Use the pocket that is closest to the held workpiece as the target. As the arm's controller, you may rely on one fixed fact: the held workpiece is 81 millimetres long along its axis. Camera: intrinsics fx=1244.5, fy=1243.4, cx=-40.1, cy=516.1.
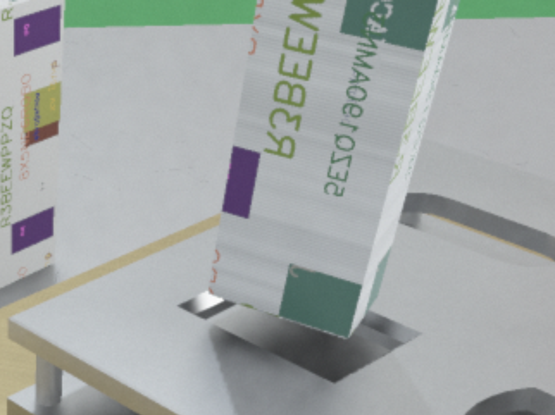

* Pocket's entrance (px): (297, 319)
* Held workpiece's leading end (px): (291, 298)
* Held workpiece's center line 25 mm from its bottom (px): (321, 167)
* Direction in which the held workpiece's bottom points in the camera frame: [-0.01, 0.74, 0.68]
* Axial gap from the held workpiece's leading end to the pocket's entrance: 4.1 mm
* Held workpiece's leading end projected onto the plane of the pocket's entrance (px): (288, 319)

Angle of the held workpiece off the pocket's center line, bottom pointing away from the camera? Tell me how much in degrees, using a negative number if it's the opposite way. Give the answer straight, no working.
3

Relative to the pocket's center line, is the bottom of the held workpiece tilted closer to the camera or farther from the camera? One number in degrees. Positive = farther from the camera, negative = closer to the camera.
3

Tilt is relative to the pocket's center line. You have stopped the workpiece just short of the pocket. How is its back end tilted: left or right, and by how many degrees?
Right, 2°

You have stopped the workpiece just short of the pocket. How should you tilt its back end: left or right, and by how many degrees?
Left, 2°

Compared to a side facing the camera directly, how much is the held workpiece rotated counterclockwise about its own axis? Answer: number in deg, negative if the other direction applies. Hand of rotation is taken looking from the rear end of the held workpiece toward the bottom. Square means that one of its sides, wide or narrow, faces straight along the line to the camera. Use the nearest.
-14

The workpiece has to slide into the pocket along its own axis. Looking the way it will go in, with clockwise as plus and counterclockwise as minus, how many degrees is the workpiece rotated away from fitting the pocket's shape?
-18°

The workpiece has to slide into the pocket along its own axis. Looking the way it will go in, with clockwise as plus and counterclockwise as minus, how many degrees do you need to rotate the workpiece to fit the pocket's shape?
+18°
